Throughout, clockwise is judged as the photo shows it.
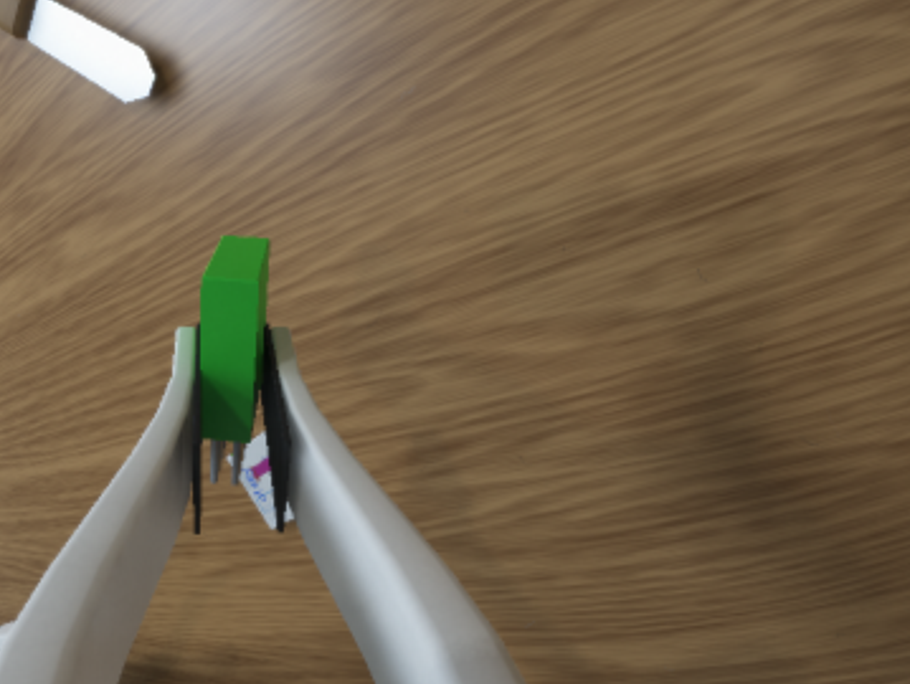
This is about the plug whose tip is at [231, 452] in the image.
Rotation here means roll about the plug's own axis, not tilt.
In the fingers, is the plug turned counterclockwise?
no
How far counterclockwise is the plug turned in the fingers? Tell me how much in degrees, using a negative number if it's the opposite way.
-8.7
